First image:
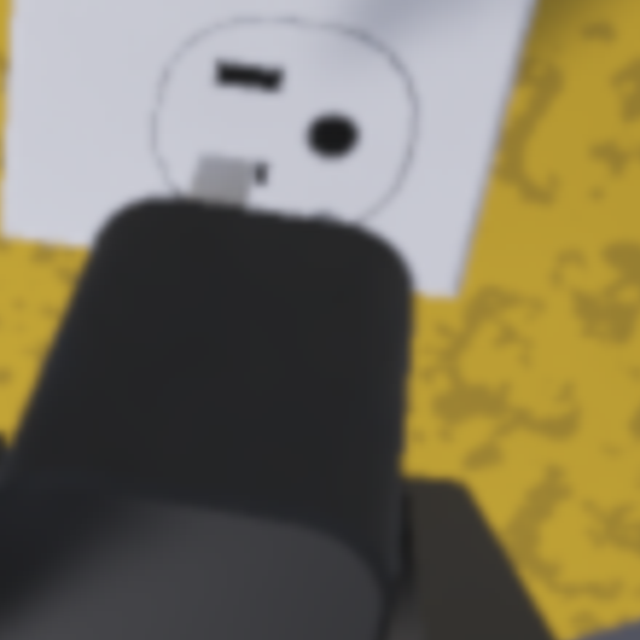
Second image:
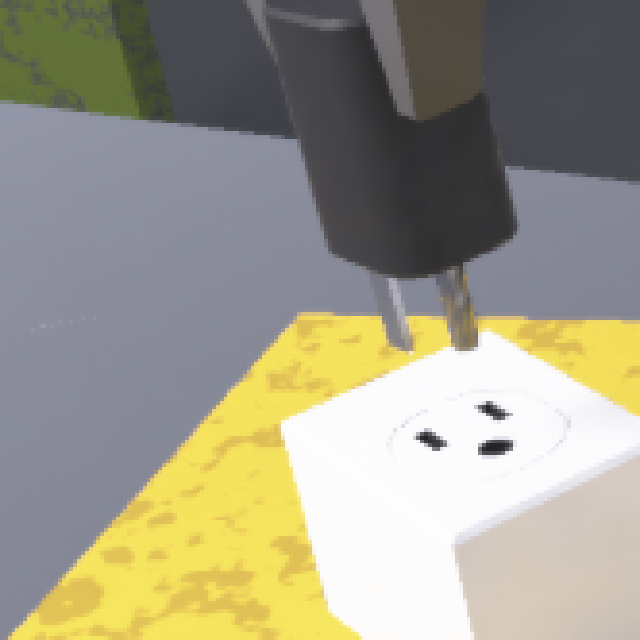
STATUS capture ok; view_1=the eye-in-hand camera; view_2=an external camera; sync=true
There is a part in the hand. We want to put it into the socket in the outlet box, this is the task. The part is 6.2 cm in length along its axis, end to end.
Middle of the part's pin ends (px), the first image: (270, 217)
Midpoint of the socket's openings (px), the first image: (284, 129)
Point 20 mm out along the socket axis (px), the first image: (280, 216)
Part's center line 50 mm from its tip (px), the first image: (199, 518)
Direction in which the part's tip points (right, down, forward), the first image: [0.17, -0.54, 0.82]
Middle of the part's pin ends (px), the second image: (449, 341)
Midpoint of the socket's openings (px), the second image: (478, 435)
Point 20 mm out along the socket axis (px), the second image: (456, 333)
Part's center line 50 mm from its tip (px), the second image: (376, 59)
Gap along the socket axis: 19 mm
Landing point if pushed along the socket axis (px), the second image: (469, 435)
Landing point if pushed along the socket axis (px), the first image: (274, 136)

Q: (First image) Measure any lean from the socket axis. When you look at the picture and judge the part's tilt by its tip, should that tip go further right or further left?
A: The tip should go further left.

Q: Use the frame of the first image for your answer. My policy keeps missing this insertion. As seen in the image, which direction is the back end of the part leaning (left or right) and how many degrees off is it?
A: Left, 5 degrees

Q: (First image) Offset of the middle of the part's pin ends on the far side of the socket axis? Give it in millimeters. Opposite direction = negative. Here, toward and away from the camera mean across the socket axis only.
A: +1

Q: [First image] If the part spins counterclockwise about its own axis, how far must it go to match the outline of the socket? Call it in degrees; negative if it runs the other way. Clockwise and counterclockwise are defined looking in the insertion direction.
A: -2
